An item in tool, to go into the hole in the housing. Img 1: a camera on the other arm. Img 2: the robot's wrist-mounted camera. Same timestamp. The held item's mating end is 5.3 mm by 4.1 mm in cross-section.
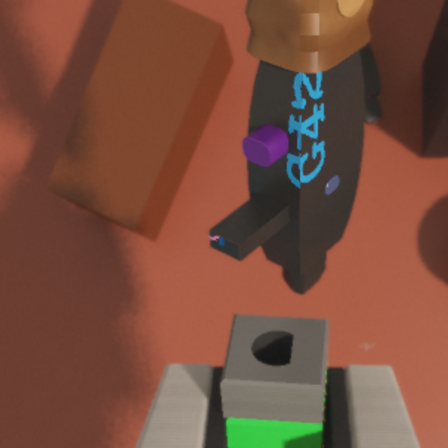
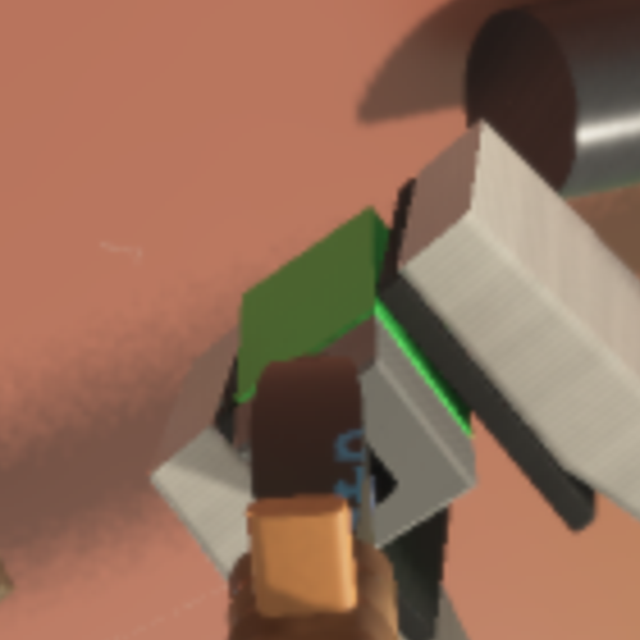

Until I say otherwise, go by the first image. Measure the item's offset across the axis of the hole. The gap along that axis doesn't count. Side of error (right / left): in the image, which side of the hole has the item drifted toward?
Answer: Right

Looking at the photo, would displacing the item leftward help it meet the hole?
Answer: Yes

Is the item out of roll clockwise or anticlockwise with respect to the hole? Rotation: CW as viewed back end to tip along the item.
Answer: clockwise

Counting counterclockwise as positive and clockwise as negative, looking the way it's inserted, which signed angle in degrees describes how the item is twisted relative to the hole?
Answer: -31°

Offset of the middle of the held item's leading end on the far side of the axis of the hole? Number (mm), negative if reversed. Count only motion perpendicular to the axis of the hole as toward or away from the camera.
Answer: 7.6
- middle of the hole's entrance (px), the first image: (276, 348)
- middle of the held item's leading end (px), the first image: (304, 284)
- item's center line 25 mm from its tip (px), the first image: (308, 73)
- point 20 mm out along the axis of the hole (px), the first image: (274, 194)
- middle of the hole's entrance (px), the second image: (356, 470)
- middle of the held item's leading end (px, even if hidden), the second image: (315, 380)
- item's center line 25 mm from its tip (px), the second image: (315, 597)
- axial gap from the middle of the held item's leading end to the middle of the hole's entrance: 2.9 mm
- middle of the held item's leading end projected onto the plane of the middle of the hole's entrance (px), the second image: (315, 358)
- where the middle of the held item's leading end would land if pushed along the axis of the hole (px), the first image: (303, 303)
